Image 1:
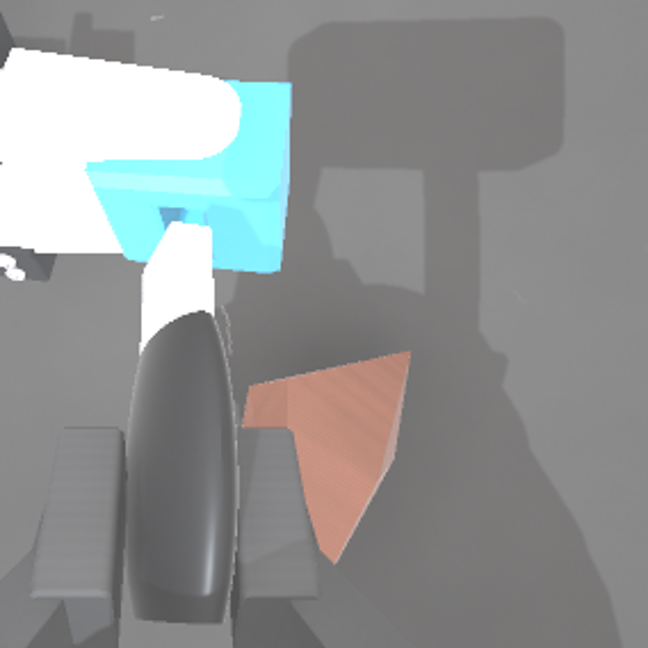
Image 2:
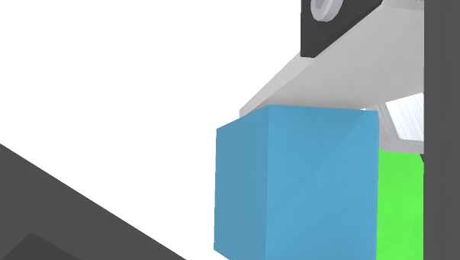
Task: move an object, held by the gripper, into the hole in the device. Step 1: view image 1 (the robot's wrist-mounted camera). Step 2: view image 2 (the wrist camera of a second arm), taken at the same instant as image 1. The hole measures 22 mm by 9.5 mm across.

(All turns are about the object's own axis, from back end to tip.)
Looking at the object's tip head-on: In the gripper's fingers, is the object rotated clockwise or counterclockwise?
counterclockwise

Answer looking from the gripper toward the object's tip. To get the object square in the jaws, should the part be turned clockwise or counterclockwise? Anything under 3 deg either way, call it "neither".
counterclockwise
